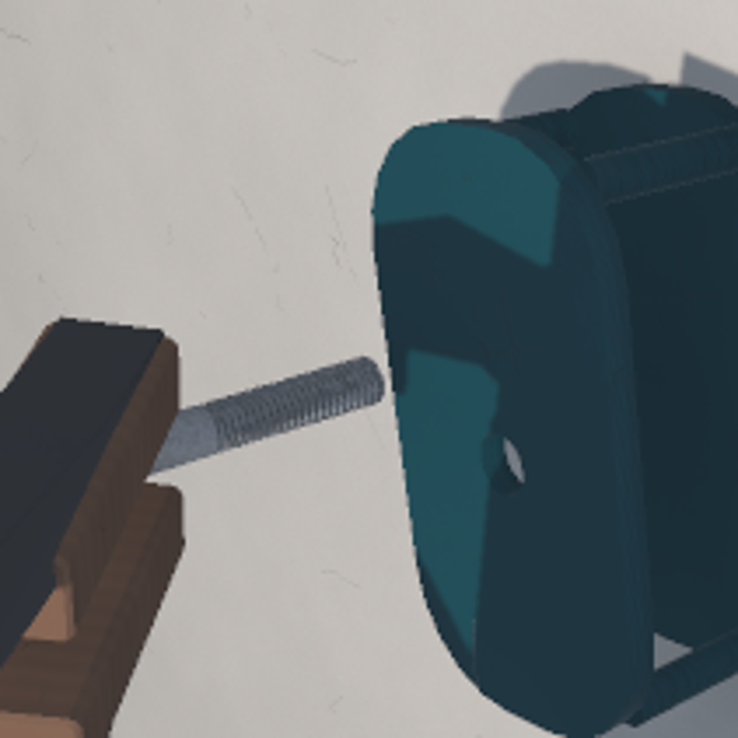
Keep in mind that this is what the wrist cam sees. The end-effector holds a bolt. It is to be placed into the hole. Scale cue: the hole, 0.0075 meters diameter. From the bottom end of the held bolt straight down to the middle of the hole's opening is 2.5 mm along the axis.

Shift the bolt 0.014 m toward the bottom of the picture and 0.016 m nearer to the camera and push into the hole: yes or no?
Yes. It's already straight, so go ahead.
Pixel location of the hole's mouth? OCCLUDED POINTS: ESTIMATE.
(501, 464)
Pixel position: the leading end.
(371, 379)
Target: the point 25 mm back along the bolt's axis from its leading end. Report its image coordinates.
(181, 437)
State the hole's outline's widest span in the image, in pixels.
66 px
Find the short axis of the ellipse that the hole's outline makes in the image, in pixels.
37 px
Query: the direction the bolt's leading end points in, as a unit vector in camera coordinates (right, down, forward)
[0.71, -0.31, 0.63]
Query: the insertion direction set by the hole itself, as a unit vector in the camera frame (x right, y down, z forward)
[0.71, -0.31, 0.63]
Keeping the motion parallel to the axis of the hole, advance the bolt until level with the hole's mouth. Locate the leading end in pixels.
(388, 374)
